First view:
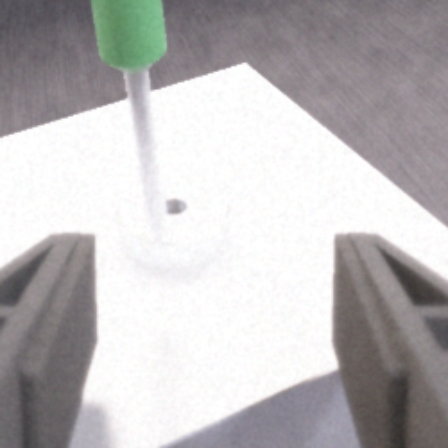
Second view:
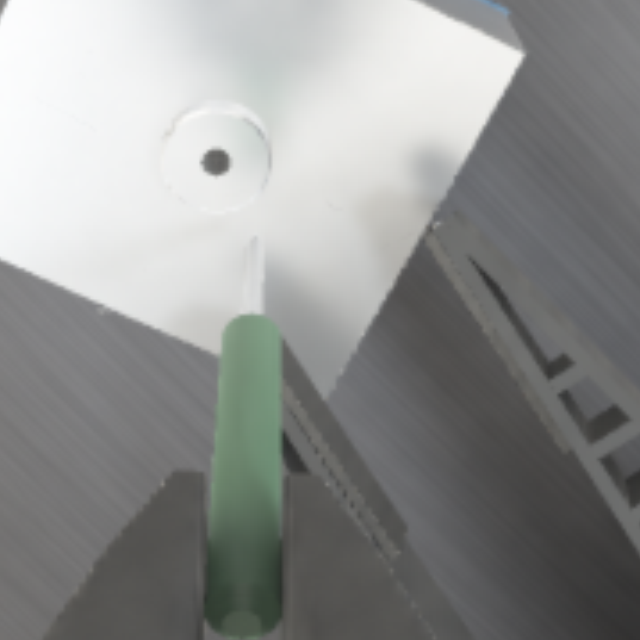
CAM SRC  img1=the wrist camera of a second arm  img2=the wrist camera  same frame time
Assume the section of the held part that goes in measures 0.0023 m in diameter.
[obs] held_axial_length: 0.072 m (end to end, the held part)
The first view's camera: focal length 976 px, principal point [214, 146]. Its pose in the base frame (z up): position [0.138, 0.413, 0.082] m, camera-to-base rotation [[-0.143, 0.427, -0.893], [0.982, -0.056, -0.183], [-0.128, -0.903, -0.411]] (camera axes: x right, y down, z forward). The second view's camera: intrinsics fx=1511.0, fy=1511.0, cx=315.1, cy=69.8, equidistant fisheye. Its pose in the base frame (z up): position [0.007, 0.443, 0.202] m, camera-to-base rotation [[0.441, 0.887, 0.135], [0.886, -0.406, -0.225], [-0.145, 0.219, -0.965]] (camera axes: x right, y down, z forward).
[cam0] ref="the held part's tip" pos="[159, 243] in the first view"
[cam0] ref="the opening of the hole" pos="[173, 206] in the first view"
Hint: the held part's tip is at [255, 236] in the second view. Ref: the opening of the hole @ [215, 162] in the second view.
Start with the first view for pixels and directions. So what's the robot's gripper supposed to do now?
Move the held part 2.0 mm to the right and 9.8 mm further from the camera. Then push it straight in.
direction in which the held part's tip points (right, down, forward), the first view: [0.07, 0.80, 0.59]
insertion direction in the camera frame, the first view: [0.04, 0.83, 0.56]
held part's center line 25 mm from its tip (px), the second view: [251, 339]
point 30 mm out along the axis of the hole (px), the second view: [205, 266]
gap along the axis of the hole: 2.5 mm
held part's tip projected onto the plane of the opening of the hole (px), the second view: [255, 227]
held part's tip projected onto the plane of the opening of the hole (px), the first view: [160, 261]

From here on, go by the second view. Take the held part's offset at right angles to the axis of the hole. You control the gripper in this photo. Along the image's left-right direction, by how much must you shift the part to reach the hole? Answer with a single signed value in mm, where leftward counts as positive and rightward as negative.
+5.4 mm

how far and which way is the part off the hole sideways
5.4 mm right
